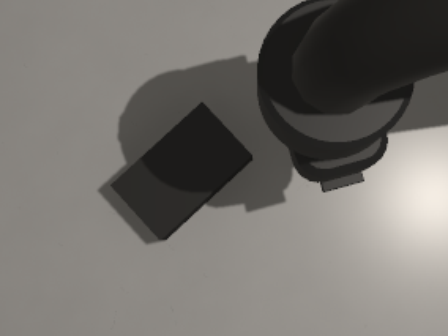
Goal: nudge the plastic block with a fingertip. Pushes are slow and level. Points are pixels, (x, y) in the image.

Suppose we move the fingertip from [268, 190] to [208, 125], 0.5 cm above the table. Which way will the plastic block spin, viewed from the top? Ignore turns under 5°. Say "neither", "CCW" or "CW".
CCW
